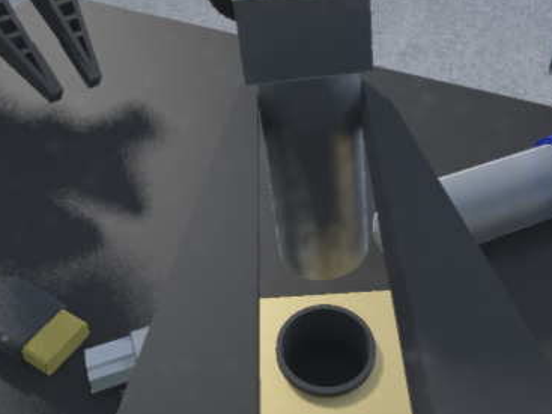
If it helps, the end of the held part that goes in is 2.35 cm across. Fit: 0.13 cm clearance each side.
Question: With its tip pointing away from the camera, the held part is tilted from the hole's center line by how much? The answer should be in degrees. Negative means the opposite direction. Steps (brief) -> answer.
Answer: If it were straight, the held part would be seen about 42° from end-on
It's seen about 43° from end-on
Its top leans 43 - 42 = 1° farther from the camera, so its tip points closer to the camera
Answer: -1
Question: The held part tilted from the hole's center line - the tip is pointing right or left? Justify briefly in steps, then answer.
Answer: Tip at [323, 244]
50 mm back along its center line: [308, 88]
If it were straight, that would be at [325, 91]
The difference has a component of 16.9 px left
At about 4.4 px/mm, that's 16.9 / 4.4 = 3.8 mm
Its top leans asin(3.8 / 50) = 4° that way, so its tip points right
Answer: right
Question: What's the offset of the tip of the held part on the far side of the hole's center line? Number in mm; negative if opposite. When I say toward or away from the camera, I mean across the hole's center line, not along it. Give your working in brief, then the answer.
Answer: Tip at [323, 244], hole at [325, 346]
Gap along the axis ≈ 42.6 mm
Pushed straight in, it lands at [321, 345]
Its miss has a component of 0.7 px farther from the camera
Scale that way ≈ 3.0 px/mm
Offset = 0.7 / 3.0 = 0.2 mm
Answer: 0.2
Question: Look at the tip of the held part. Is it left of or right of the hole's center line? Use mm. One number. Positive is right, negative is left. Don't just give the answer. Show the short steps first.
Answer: Tip at [323, 244], hole at [325, 346]
Gap along the axis ≈ 42.6 mm
Pushed straight in, it lands at [321, 345]
Its miss has a component of 3.8 px left
Scale that way ≈ 3.4 px/mm
Offset = 3.8 / 3.4 = 1.1 mm
Answer: -1.1
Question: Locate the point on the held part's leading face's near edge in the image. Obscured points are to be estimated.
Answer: [322, 280]
